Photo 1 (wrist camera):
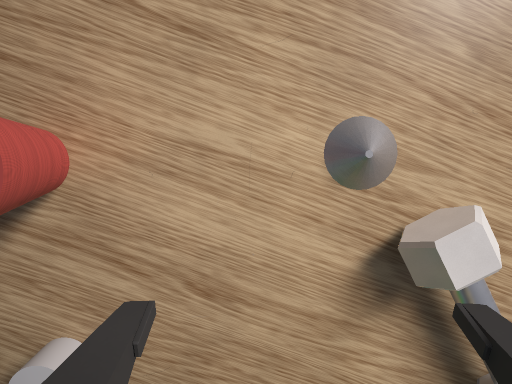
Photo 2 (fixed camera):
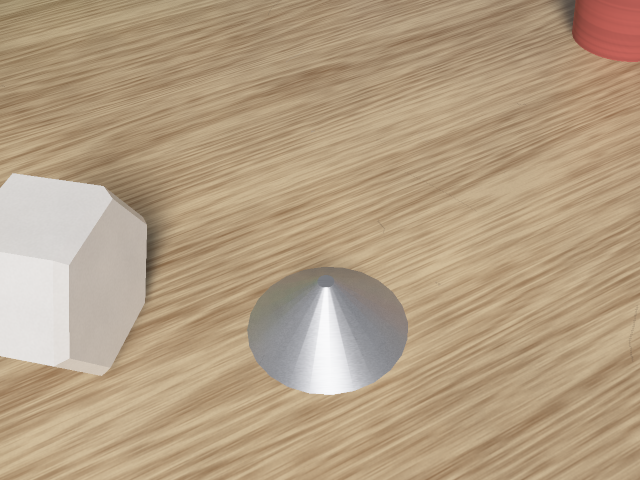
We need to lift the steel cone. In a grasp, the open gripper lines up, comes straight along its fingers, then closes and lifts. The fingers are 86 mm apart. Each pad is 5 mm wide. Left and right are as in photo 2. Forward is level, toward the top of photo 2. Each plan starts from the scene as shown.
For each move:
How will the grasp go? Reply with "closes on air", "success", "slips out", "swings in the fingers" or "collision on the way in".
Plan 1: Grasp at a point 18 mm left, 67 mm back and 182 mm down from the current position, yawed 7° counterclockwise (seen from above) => slips out
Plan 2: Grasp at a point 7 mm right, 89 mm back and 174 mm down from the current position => closes on air
